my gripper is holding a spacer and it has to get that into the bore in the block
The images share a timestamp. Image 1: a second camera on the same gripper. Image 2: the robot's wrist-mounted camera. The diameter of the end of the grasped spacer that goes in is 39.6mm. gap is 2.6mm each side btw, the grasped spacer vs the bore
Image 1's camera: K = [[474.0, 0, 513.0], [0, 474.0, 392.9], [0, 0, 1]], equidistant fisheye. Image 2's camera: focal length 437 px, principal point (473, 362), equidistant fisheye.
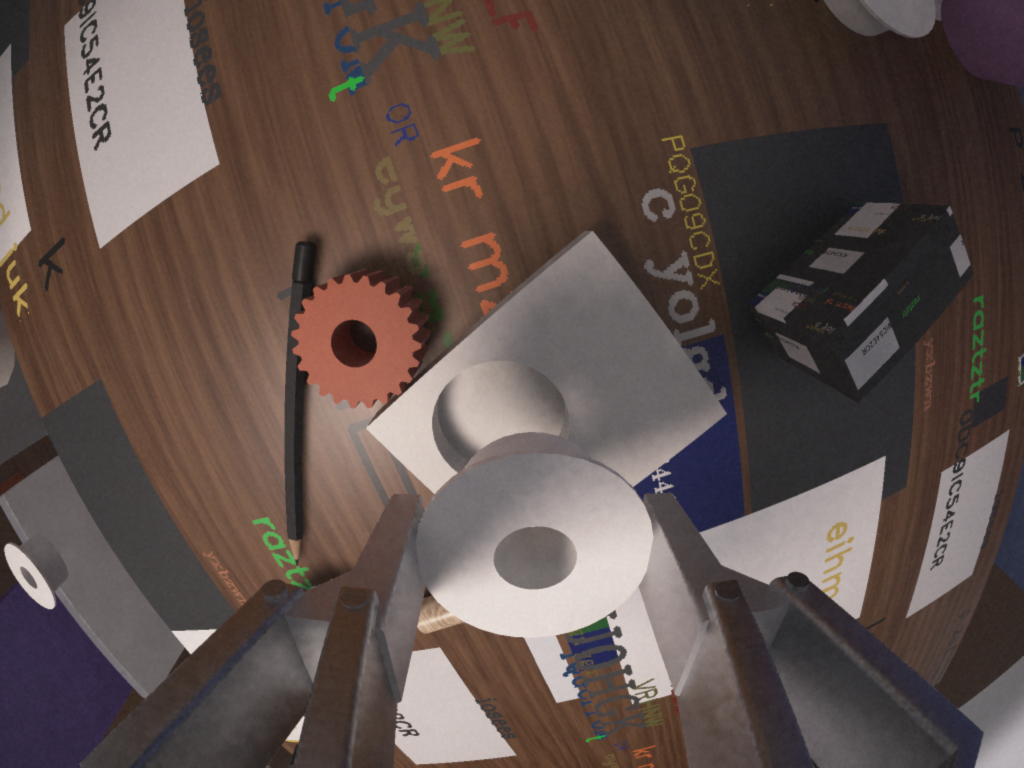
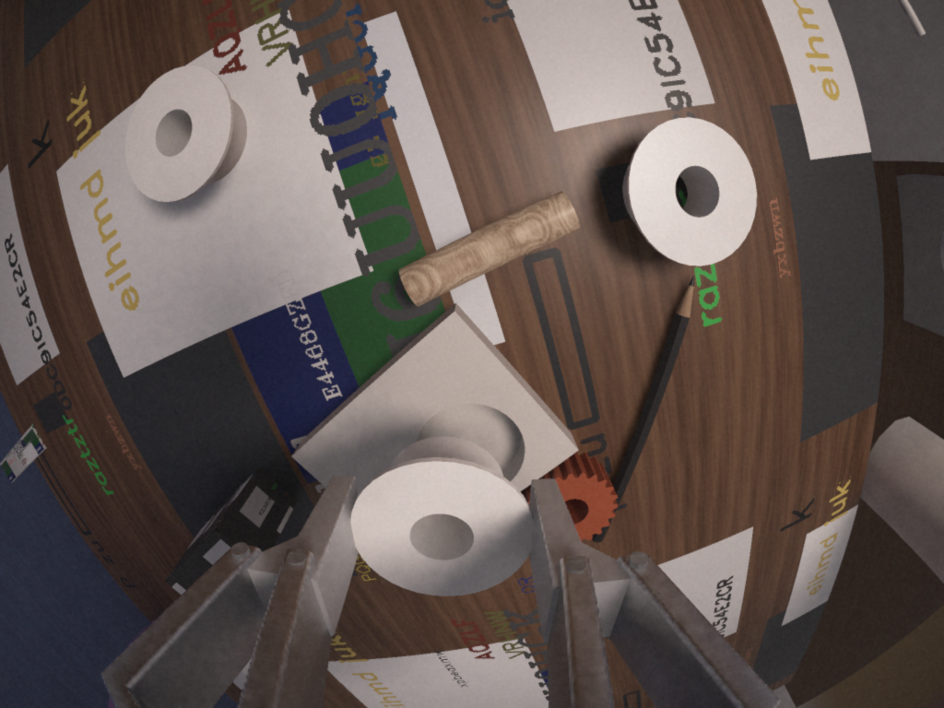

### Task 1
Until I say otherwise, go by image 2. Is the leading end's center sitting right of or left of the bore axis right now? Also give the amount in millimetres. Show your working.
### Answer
Leading end at (445, 487), bore at (470, 453)
Gap along the axis ≈ 32.8 mm
Pushed straight in, it lands at (449, 439)
Its miss has a component of 21.4 px left
Scale that way ≈ 2.48 px/mm
Offset = 21.4 / 2.48 = 8.6 mm
So: 8.6 mm left
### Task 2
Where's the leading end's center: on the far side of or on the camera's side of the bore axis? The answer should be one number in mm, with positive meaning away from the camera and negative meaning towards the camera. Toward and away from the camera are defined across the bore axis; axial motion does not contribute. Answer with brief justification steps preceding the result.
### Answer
Image 2: leading end at (445, 487), bore at (470, 453)
Image 1: leading end at (530, 499), bore at (500, 427)
Let g be the gap along the axis, d the offset away from image 2's camera, and s the offset to the right in image 2
s ≈ -8.7 mm
In image 2 it looks 11.5 mm out along the axis: 0.52 g + 0.85 d + 0.04 s = 11.5
In image 1 it looks 18.9 mm out along the axis: 0.4 g - 0.92 d = 18.9
Solving: g = 32.9 mm, d = -6.2 mm
So: -6.2
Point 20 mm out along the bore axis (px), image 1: (499, 455)
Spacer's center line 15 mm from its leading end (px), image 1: (533, 532)
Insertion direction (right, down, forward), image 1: [-0.01, -0.33, 0.94]
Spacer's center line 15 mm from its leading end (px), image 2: (443, 515)
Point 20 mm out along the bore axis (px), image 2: (470, 481)
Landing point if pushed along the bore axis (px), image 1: (526, 445)
